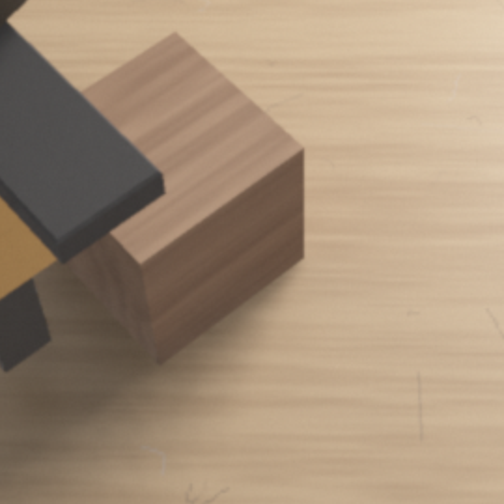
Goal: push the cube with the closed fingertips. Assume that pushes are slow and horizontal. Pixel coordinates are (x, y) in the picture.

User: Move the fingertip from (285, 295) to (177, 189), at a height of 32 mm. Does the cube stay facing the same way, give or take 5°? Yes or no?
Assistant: Yes
